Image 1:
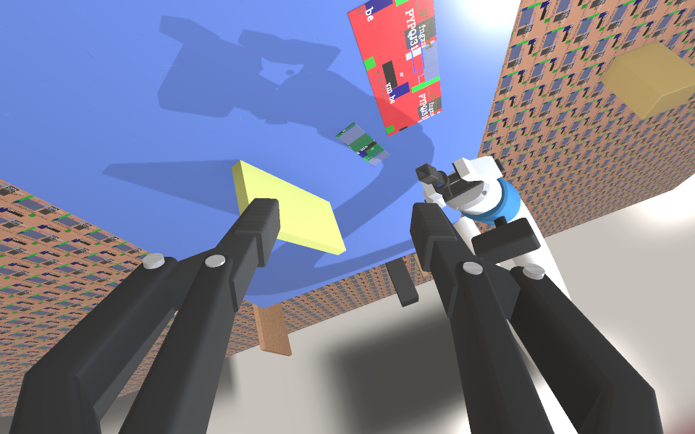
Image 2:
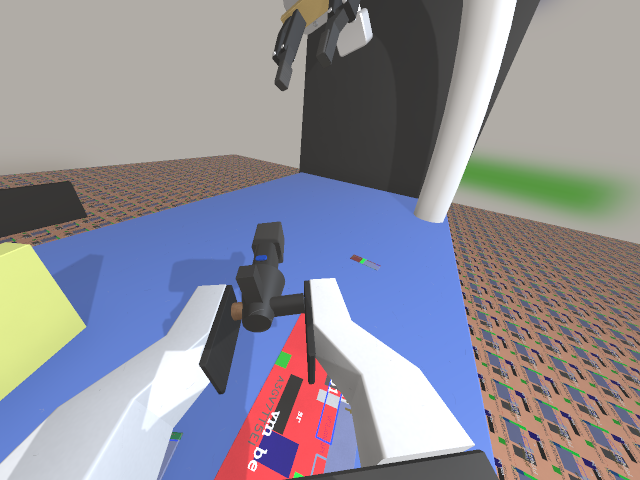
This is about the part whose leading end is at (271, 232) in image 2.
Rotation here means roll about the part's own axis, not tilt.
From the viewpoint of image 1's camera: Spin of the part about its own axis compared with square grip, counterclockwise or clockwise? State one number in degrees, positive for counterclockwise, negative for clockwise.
-5
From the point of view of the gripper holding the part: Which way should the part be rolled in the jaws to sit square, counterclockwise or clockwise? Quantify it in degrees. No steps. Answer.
Clockwise, 5 degrees
